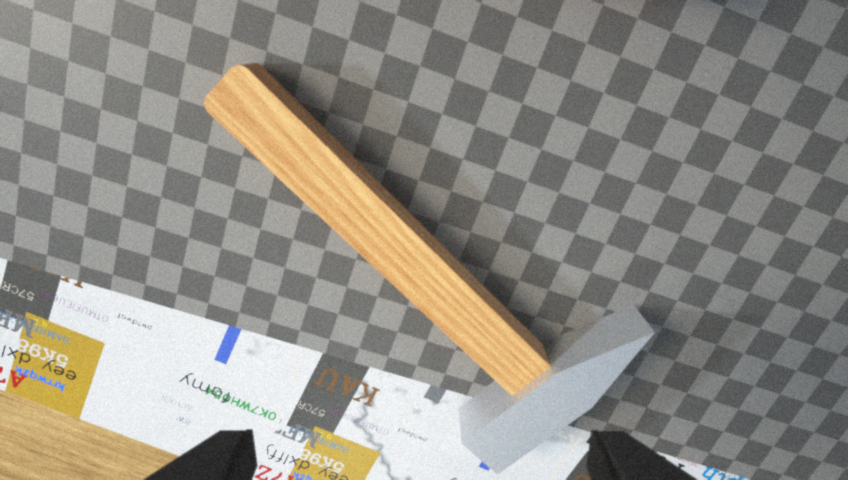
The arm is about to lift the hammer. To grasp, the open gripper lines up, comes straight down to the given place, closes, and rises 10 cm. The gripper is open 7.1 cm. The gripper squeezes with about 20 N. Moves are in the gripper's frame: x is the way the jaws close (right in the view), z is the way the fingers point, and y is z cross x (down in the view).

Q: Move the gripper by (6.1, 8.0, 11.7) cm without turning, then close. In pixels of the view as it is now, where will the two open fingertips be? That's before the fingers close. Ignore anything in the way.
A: (476, 405) and (628, 406)

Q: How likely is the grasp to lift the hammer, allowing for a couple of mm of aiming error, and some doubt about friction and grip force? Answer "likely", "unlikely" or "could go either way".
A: unlikely
